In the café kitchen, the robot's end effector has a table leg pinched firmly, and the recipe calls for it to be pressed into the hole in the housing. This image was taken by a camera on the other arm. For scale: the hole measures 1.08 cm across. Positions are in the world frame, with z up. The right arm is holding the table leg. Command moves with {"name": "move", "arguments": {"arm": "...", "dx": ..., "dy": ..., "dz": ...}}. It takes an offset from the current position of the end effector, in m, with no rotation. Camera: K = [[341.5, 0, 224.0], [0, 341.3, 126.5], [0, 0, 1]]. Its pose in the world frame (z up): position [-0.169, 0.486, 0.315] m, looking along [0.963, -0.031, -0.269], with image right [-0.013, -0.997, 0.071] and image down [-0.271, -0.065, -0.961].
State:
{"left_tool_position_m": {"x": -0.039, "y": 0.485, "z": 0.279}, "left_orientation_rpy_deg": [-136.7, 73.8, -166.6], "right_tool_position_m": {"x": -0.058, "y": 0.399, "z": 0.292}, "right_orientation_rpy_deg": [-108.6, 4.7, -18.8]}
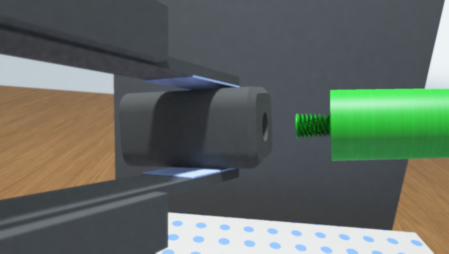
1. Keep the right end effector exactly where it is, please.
{"name": "move", "arguments": {"arm": "right", "dx": 0.000, "dy": 0.000, "dz": 0.000}}
